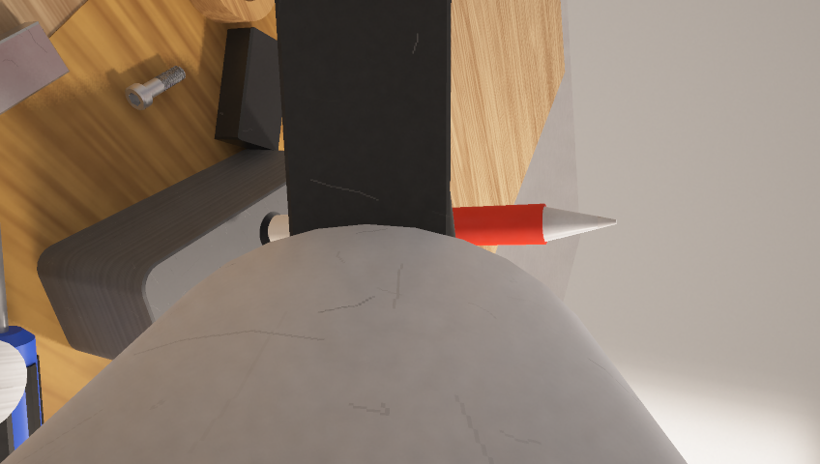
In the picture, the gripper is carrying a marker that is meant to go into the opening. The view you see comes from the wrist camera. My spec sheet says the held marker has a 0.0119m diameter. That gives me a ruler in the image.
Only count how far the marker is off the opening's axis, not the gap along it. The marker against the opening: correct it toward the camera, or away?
away
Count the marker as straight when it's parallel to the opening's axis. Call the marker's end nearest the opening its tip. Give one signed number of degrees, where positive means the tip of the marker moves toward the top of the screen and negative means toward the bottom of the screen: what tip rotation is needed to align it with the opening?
7
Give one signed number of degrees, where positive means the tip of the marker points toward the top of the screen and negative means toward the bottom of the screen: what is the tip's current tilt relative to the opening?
-7
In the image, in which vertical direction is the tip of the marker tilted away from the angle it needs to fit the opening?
Down
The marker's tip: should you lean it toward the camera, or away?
away
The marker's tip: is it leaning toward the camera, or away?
toward
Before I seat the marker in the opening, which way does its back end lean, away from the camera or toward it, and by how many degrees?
Away from the camera, by 3 degrees.
